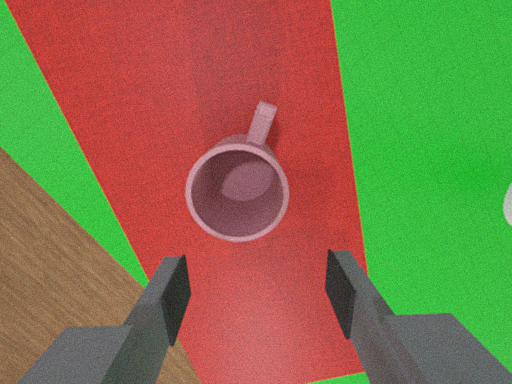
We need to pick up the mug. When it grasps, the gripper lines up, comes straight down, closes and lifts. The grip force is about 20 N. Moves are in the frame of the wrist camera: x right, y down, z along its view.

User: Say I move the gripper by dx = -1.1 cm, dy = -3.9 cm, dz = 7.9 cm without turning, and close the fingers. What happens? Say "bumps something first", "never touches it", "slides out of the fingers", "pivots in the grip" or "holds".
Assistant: bumps something first

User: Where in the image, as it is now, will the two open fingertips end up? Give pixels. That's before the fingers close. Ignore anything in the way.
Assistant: (204, 189) and (282, 186)

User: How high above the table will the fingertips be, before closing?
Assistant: 4.8 cm

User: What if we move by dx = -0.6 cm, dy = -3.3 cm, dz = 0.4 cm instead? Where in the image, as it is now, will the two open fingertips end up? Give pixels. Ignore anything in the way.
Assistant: (177, 201) and (309, 196)

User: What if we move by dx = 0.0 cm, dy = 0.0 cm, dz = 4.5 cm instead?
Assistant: (209, 249) and (304, 246)
